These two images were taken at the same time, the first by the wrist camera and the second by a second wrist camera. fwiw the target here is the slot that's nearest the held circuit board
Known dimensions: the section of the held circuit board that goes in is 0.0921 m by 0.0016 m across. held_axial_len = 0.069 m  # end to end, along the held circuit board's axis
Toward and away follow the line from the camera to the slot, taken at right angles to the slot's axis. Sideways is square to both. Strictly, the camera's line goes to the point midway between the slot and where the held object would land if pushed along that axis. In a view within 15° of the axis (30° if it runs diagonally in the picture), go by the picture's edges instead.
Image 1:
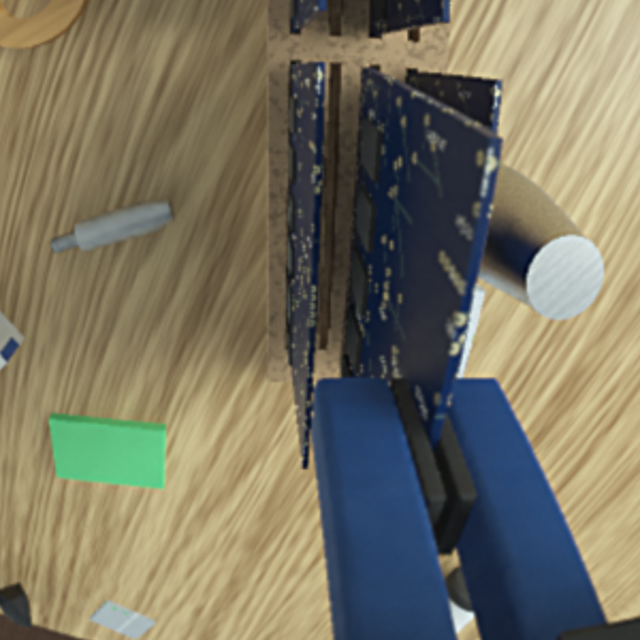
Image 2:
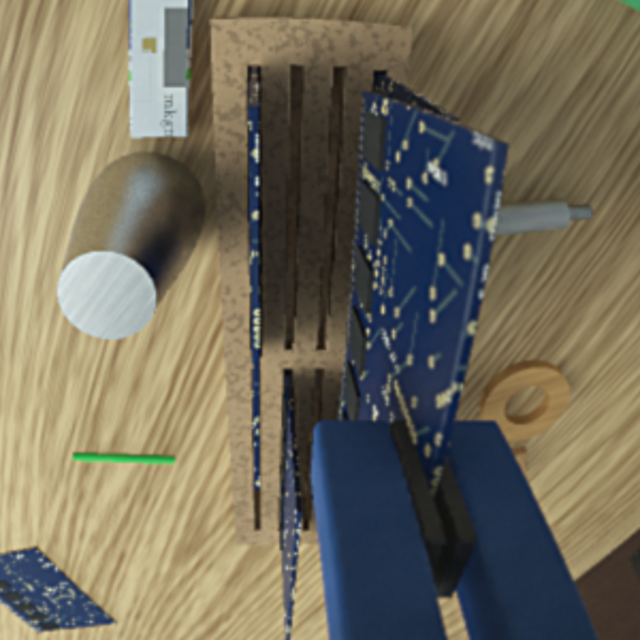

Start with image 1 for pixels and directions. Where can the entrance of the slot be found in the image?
(330, 215)

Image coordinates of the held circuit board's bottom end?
(351, 262)

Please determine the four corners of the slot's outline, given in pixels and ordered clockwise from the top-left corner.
(329, 65), (340, 65), (328, 346), (318, 346)

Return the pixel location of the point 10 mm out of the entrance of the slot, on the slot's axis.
(334, 224)

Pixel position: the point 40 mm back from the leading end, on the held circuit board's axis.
(385, 359)

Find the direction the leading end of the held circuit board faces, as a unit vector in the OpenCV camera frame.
[-0.01, -0.65, 0.76]

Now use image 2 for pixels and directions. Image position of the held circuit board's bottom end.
(353, 290)

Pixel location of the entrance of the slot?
(330, 222)

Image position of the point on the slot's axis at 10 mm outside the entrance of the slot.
(334, 235)

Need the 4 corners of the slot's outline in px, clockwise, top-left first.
(333, 70), (345, 70), (326, 348), (317, 348)

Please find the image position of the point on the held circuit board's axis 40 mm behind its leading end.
(387, 384)

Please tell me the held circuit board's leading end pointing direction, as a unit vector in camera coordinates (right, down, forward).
[-0.01, -0.65, 0.76]

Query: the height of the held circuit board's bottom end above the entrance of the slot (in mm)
42.6 mm

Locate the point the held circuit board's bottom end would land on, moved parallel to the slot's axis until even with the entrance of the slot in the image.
(331, 222)

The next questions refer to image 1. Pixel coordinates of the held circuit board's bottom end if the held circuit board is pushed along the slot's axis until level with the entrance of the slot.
(329, 215)

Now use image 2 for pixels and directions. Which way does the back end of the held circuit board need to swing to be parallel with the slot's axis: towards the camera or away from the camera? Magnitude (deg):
Away, 5°

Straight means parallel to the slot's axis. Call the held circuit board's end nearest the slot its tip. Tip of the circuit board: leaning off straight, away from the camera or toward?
Away

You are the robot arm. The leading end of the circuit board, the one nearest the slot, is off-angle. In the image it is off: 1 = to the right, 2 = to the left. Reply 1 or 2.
2

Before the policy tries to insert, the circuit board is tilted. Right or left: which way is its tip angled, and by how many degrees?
Left, 2 degrees

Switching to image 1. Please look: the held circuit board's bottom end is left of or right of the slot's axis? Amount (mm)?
Left, 0.2 mm

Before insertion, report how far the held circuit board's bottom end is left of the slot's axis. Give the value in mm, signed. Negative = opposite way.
0.2

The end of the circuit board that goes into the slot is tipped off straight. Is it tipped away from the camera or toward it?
toward

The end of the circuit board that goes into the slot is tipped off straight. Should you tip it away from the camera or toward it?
away
